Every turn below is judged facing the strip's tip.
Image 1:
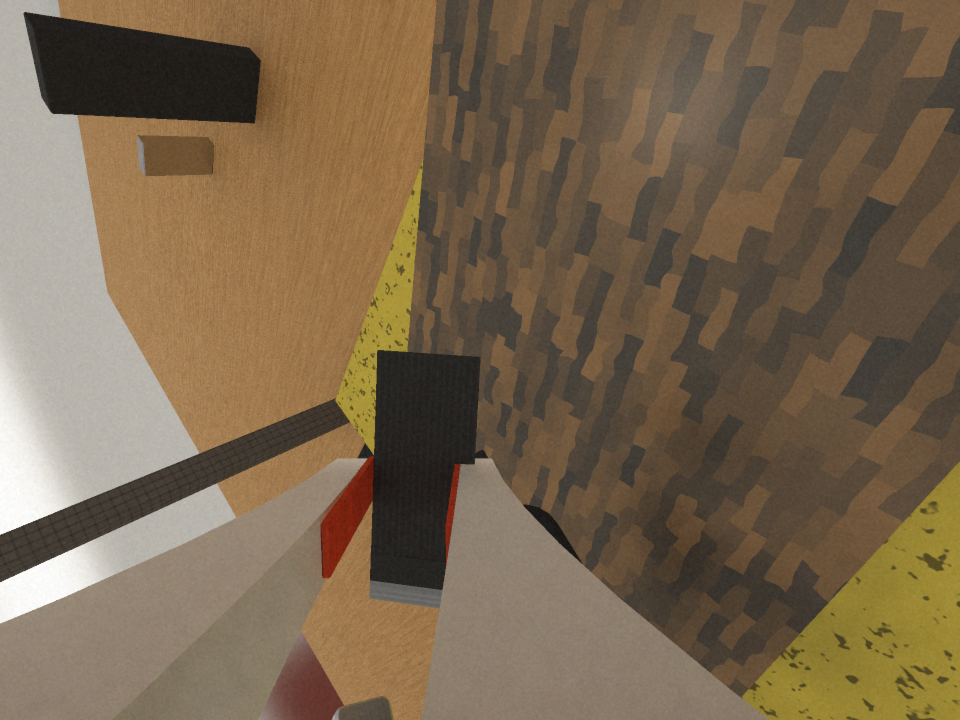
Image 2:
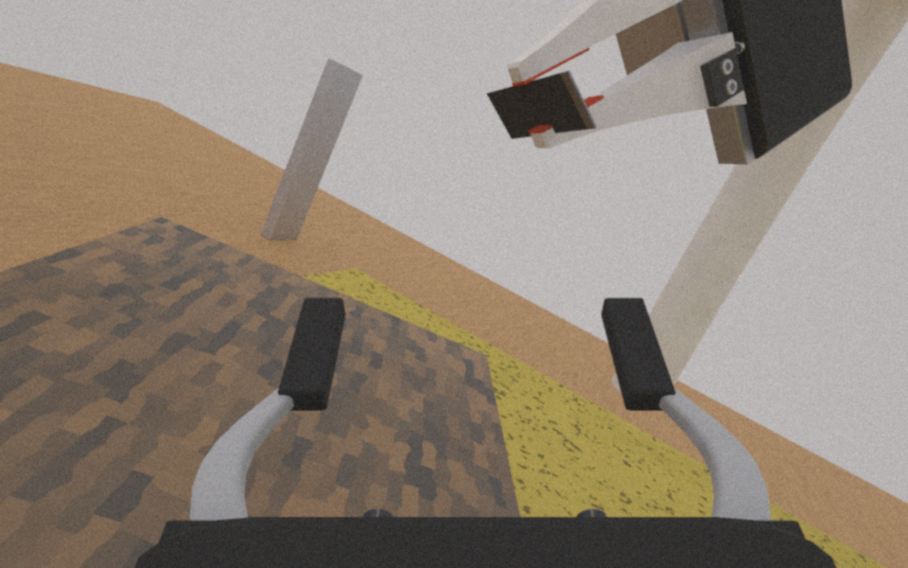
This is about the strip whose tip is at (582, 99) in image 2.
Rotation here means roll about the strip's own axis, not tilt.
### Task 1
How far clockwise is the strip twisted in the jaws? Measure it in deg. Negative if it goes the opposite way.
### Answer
-8
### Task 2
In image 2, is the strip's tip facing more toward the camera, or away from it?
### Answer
toward
